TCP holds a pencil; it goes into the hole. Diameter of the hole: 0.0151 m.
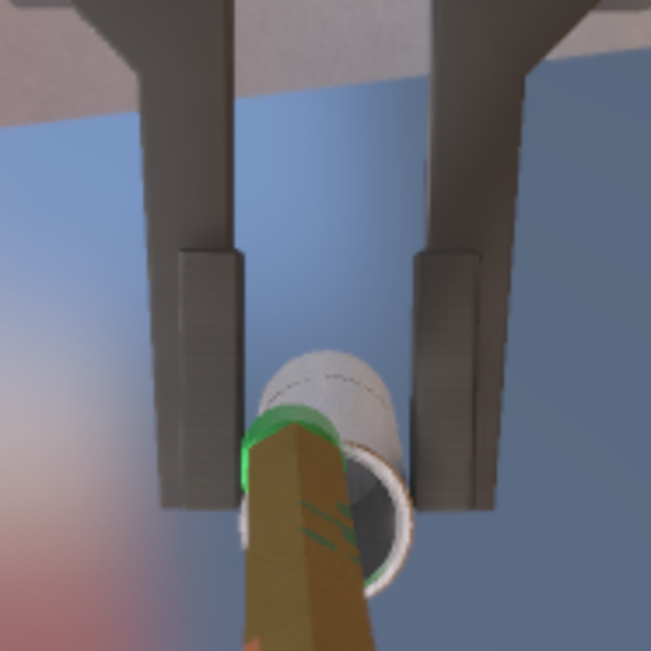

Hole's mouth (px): [327, 525]
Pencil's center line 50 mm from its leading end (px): [301, 572]
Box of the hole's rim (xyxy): [257, 456, 396, 593]
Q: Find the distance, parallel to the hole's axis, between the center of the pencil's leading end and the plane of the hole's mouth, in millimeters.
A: Unclear from nearly end-on: about 0 to 8 mm. A side view would settle it.
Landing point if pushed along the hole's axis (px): [292, 451]
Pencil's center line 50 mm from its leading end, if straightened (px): [283, 559]
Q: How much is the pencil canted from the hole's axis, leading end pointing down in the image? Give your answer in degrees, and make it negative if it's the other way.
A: -1.3
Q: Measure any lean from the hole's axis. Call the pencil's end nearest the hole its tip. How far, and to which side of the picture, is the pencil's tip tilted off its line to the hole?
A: 1.7° to the left
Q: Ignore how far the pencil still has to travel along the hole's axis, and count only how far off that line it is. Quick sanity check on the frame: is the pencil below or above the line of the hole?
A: Above
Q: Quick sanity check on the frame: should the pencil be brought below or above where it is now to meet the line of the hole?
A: Below
